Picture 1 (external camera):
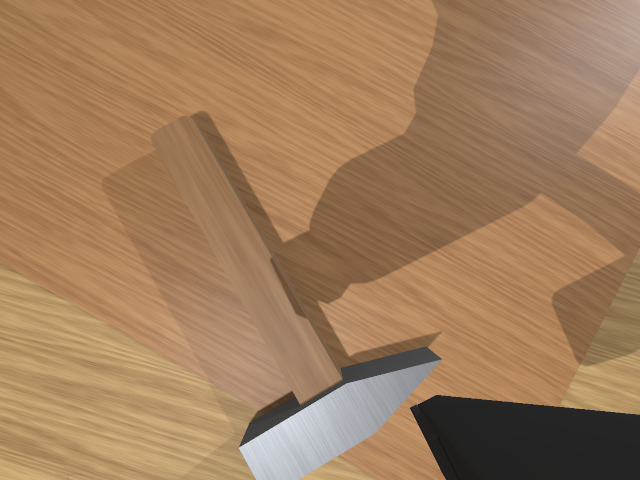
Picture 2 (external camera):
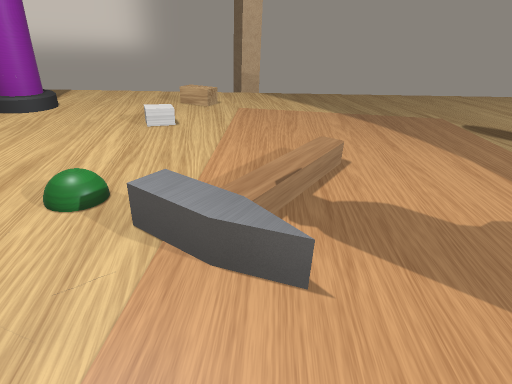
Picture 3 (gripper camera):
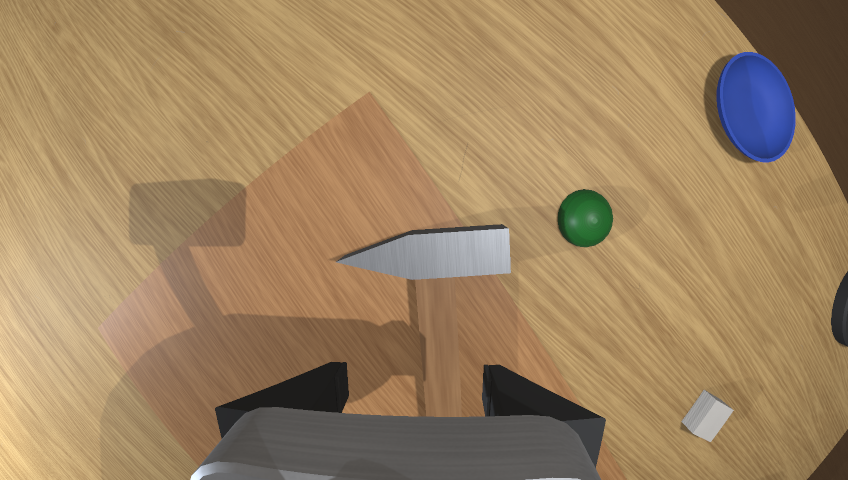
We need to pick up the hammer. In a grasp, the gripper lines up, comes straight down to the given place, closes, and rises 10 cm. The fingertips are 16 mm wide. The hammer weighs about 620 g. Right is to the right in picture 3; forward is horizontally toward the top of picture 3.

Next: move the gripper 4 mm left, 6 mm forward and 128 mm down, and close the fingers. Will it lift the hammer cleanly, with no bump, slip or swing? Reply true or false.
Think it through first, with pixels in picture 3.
Open fingertips: (381, 288) and (460, 289)
Their height above the table: 9 mm
Way in: clear.
The fingers overlap it by 12 mm from their tips.
Width at the pads: 26 mm
Once gripped, the pads press on it head-on.
Weight: about 620 g
Center of mass: (439, 265), 18 mm horizontally from the middle of where it's gripped
The pads can hold that.
Answer: true

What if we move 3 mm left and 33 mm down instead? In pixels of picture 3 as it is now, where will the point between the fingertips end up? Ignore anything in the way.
(412, 350)

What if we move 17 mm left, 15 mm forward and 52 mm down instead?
(387, 307)

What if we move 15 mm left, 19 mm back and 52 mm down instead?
(392, 369)

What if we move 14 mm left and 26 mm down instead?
(388, 355)
